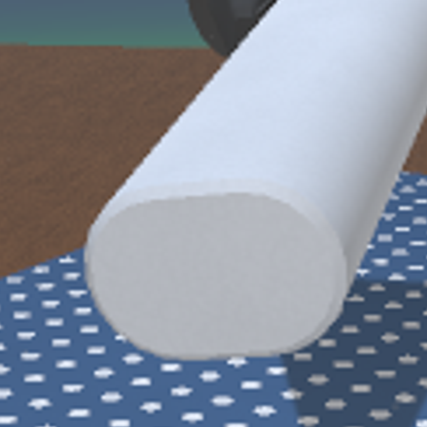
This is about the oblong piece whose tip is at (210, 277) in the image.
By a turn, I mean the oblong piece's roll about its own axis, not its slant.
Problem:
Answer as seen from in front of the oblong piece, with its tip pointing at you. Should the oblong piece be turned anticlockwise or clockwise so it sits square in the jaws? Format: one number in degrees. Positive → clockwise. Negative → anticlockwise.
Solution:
8

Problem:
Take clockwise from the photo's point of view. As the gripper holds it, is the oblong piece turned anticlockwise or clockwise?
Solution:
anticlockwise
